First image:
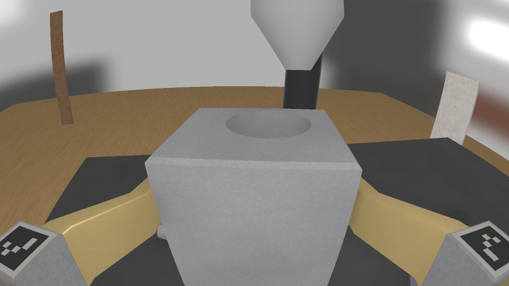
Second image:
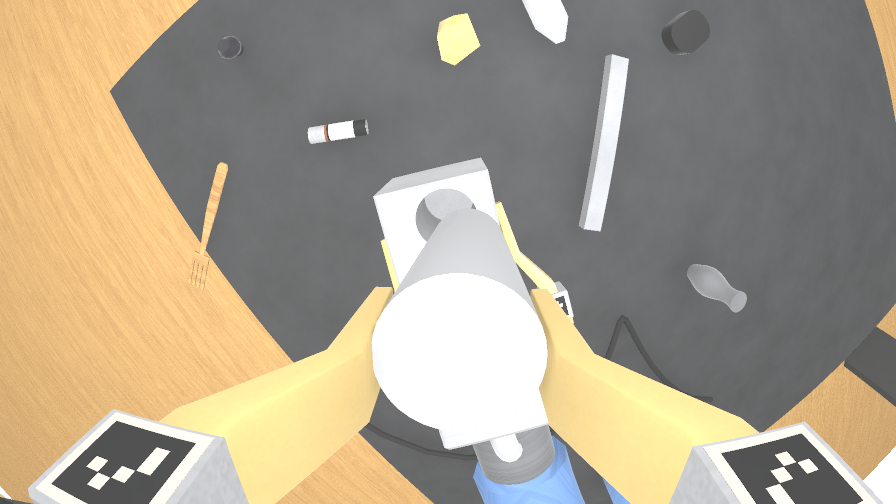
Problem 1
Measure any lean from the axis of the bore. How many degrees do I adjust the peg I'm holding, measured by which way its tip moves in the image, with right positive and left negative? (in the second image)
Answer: -2°

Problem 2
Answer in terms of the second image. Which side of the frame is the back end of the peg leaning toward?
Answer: Left

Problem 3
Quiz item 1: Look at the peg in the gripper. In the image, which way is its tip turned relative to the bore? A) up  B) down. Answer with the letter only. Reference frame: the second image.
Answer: B

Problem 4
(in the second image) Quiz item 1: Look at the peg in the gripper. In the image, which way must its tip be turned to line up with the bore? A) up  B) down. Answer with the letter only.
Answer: A

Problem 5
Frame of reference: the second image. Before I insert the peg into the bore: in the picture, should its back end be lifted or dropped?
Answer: Dropped

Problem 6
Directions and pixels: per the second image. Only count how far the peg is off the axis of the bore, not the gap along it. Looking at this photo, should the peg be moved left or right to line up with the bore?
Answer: It should be moved left.

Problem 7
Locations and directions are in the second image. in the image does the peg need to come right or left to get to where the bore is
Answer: left

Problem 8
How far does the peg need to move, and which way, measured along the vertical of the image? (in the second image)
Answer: 4 mm toward the top
